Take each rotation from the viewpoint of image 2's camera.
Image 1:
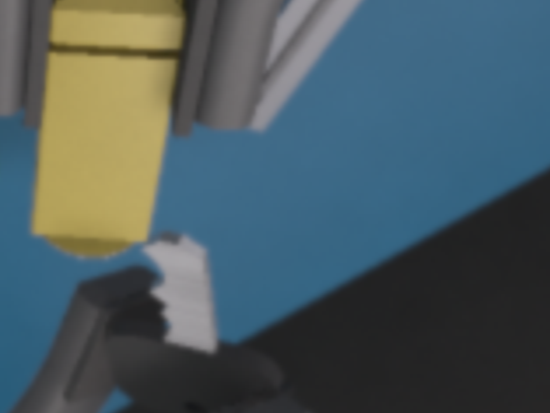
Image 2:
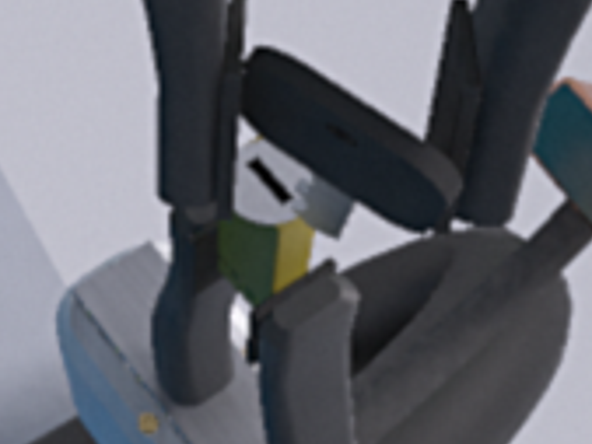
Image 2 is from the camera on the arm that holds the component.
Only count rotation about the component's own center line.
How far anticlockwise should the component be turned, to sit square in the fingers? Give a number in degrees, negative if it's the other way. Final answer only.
+31
